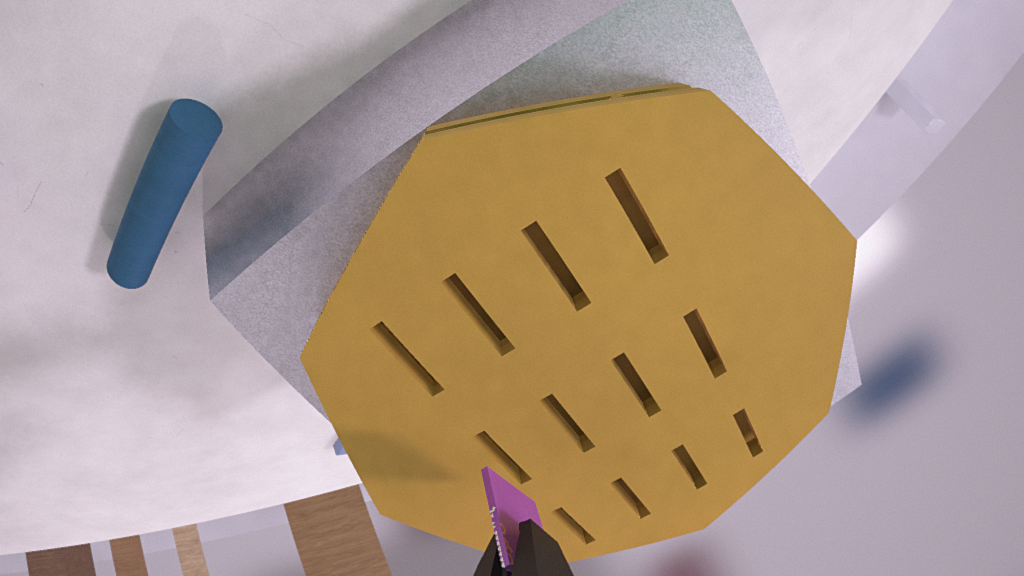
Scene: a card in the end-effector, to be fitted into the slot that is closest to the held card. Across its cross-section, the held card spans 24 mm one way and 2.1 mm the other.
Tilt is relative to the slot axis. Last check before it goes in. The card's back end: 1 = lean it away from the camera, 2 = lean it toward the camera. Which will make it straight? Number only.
2

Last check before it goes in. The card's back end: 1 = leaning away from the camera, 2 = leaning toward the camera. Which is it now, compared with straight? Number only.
1

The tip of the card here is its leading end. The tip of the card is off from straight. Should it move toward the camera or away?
away

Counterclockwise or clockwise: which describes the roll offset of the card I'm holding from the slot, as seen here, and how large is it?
Counterclockwise, 2°.

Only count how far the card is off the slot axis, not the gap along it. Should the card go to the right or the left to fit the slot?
It should go to the left.

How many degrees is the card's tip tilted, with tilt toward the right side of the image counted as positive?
-7°

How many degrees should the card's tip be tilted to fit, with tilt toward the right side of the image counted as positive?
7°

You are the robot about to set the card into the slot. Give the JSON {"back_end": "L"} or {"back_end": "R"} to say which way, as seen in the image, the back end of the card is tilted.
{"back_end": "R"}
